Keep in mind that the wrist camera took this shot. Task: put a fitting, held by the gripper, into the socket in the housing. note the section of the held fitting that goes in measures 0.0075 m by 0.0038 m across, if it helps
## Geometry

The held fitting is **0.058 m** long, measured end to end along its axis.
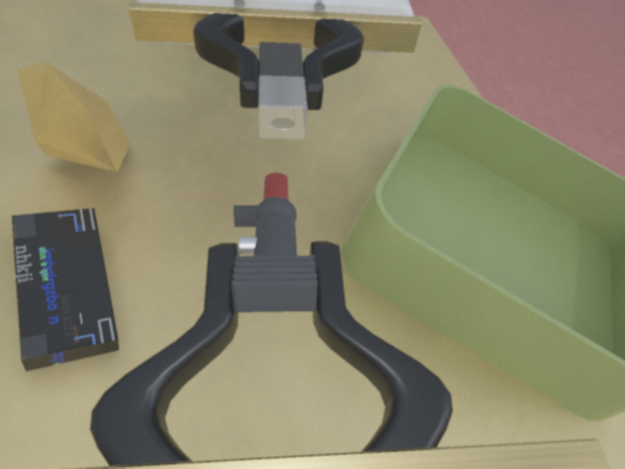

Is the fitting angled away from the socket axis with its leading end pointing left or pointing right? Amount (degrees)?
1 degree right
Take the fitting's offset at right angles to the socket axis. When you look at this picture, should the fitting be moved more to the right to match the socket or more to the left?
right
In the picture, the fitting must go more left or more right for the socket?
More right
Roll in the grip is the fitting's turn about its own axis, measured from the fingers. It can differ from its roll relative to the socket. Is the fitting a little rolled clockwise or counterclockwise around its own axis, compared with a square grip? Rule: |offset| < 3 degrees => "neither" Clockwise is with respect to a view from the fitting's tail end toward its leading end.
neither
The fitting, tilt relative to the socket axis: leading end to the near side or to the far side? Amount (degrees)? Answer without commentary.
19 degrees to the far side
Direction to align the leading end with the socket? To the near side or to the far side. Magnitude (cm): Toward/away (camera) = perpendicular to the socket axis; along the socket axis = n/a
0.10 cm to the near side
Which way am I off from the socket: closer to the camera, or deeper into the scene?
Deeper into the scene.
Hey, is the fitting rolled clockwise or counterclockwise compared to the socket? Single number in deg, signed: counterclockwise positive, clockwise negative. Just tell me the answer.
+1
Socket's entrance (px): (282, 124)
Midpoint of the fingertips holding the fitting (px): (274, 250)
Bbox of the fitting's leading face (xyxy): [264, 172, 287, 182]
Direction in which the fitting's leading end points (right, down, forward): [-0.06, -0.55, 0.83]
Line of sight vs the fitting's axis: 27 degrees
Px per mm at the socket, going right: 2.8
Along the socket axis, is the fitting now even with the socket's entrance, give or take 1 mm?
No
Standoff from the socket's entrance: 2.53 cm
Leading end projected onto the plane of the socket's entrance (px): (275, 126)
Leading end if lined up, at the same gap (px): (284, 175)
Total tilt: 19 degrees
